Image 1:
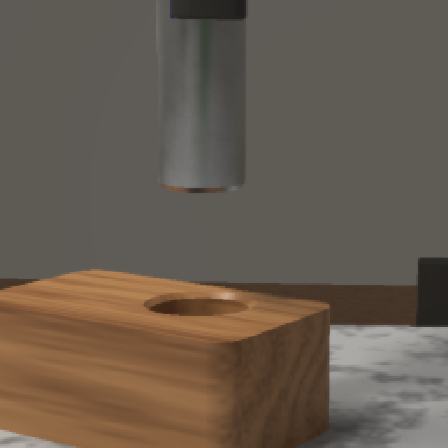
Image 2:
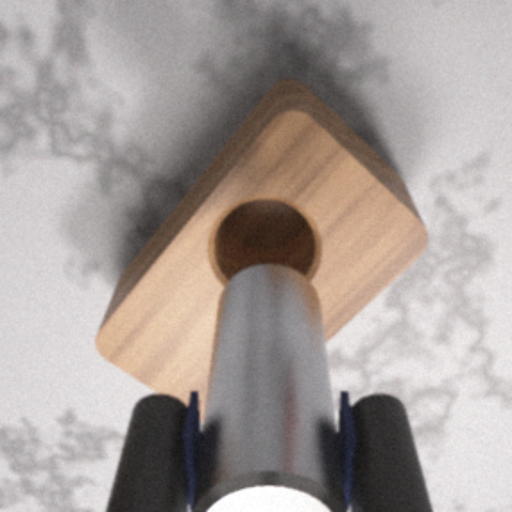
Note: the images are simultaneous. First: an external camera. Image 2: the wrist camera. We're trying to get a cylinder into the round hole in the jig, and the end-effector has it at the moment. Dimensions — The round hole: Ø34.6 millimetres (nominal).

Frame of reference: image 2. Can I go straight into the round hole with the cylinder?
Yes. It's lined up and straight, so slide it straight in.
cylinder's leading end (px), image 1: (202,187)
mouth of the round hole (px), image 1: (199,303)
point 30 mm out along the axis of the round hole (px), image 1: (199,218)
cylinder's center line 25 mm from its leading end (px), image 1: (202,114)
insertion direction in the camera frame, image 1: [-0.02, 0.99, 0.14]
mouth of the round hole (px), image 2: (264,251)
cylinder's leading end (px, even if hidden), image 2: (269,309)
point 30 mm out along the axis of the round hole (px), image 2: (264,293)
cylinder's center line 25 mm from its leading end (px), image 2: (269,356)
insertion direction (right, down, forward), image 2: [0.00, -0.62, 0.79]
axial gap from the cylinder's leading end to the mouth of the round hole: 41 mm
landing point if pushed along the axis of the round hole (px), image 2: (269,249)
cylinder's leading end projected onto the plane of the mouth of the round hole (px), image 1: (202,304)
